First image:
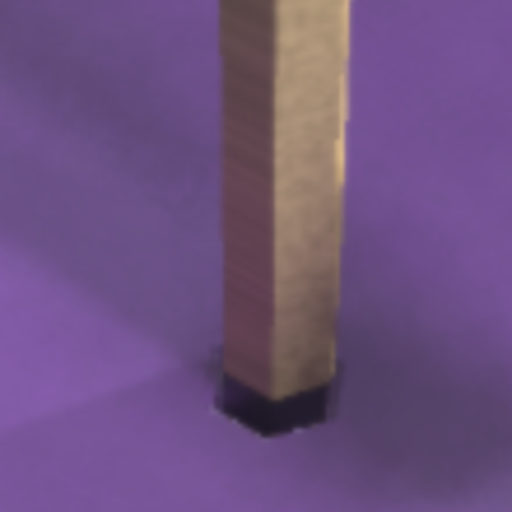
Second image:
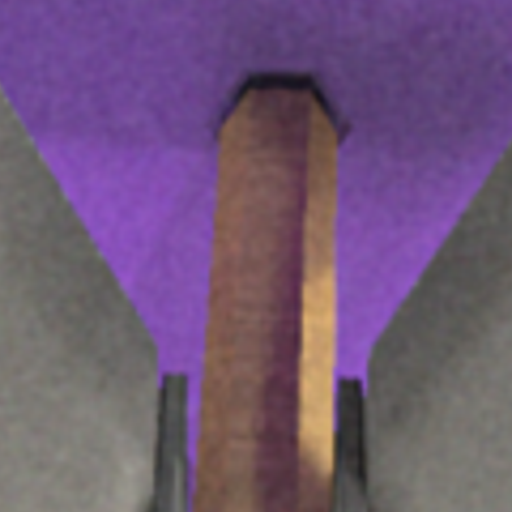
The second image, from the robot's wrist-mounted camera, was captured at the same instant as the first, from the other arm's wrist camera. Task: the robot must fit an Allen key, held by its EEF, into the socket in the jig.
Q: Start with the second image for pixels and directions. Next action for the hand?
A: Swing the Allen key's back end 2° closer to the camera, pivoting on its tip. Move the Allen key 1 mm farther from the camera. Then guide it straight in.
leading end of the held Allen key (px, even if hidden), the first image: (280, 359)
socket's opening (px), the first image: (273, 383)
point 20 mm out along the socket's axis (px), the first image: (286, 142)
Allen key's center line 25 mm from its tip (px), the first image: (284, 53)
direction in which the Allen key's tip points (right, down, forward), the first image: [0.01, 0.65, 0.76]
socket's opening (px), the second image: (279, 126)
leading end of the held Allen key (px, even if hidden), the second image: (278, 128)
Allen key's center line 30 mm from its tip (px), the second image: (264, 441)
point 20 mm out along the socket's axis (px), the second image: (274, 311)
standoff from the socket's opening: 1 mm
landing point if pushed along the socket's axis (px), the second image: (279, 116)
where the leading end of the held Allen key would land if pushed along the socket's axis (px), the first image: (279, 376)
